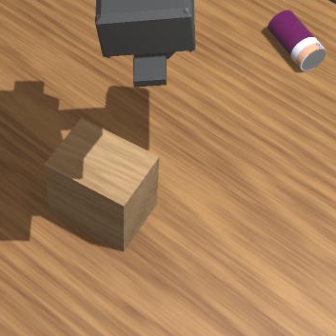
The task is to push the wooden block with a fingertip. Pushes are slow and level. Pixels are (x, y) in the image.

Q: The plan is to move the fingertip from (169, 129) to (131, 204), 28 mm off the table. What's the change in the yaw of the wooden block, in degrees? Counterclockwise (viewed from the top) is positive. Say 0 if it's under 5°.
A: -60
